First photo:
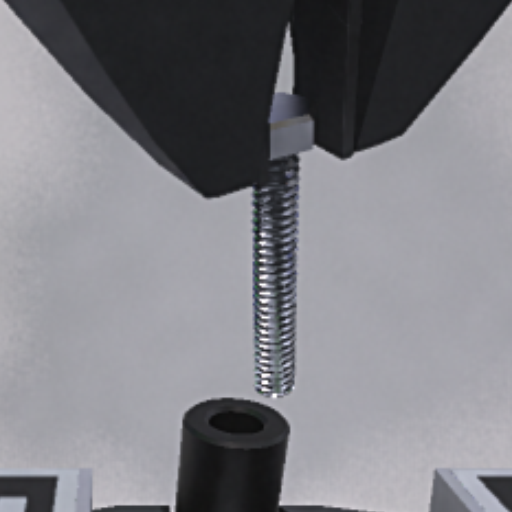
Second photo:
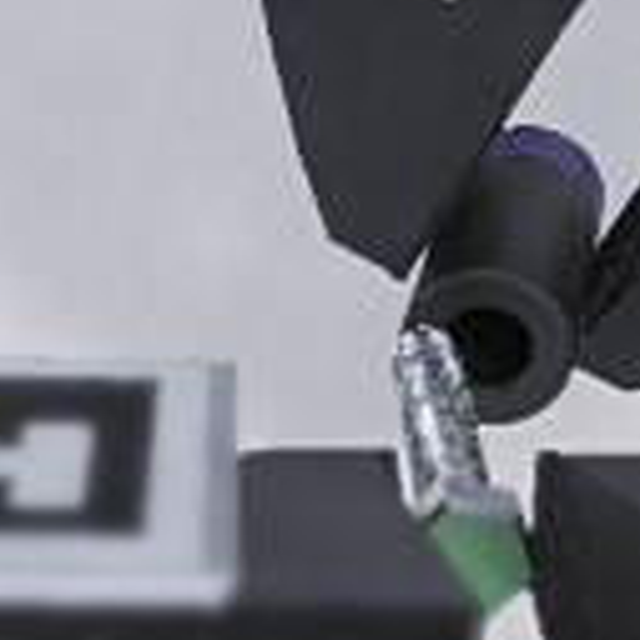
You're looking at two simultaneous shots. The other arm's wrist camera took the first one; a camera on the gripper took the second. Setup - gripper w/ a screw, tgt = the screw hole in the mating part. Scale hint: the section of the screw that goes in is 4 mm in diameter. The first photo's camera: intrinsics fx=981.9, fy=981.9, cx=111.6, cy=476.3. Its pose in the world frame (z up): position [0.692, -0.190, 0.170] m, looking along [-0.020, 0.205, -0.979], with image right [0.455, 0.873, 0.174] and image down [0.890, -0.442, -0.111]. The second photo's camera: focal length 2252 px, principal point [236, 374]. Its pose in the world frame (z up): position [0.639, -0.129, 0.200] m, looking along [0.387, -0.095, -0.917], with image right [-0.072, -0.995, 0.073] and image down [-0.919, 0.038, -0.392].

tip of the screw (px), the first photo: [274, 386]
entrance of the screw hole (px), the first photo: [236, 419]
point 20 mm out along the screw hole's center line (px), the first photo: [260, 217]
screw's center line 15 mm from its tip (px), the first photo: [275, 247]
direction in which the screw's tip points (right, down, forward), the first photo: [0.11, 0.75, 0.66]
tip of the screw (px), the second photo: [424, 356]
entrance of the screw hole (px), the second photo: [485, 352]
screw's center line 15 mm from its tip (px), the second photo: [446, 460]
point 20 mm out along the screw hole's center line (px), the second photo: [438, 524]
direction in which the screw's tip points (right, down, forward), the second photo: [0.00, -0.37, 0.93]
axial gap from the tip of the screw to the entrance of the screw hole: 3.6 mm
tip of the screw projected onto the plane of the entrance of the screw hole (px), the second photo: [433, 330]
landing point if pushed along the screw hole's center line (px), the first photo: [270, 419]
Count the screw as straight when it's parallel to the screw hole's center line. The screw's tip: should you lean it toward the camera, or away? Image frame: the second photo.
toward
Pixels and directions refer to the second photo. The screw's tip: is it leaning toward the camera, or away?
away
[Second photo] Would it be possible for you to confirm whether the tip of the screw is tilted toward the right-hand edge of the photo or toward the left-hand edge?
It is tilted toward the left-hand edge.
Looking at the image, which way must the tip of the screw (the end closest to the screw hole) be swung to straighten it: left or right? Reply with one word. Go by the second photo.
right
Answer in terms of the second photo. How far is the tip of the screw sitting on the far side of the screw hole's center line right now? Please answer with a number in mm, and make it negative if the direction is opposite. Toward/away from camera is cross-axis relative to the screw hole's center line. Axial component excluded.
-0.5
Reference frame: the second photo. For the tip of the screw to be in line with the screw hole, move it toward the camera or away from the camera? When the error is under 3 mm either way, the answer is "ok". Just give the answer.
ok
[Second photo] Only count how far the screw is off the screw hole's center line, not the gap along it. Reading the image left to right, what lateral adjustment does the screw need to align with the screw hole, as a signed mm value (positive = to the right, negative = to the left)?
+3.3 mm
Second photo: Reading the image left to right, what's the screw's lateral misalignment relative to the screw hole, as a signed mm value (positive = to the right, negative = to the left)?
-3.3 mm
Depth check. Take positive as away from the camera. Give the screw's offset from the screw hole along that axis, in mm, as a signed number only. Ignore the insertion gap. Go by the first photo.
+0.9
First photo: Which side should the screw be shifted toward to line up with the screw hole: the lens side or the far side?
the lens side
